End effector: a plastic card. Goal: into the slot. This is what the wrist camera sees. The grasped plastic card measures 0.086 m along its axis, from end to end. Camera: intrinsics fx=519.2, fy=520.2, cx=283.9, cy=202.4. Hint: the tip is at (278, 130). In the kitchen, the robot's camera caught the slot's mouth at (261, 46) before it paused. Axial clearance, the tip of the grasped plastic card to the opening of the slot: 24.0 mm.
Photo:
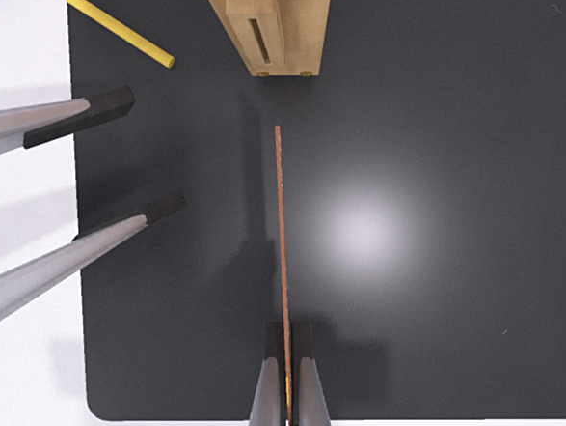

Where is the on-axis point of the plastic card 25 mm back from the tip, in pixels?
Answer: (281, 214)
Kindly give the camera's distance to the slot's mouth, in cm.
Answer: 15.7 cm
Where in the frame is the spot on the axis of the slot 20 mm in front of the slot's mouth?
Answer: (262, 116)
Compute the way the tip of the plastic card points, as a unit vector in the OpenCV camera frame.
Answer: [-0.04, -0.99, -0.09]
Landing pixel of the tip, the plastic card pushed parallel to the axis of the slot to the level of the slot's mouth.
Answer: (278, 48)
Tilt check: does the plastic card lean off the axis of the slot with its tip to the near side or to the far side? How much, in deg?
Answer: 1 degree to the near side
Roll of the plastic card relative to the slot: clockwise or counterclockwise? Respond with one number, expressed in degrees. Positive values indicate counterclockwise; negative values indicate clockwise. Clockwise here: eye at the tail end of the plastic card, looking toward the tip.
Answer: -2
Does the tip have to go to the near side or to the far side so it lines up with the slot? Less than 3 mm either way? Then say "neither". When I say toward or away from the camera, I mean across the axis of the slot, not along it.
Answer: neither
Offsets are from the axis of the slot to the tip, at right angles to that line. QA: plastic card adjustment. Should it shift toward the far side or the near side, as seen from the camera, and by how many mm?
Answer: Near side, 2 mm
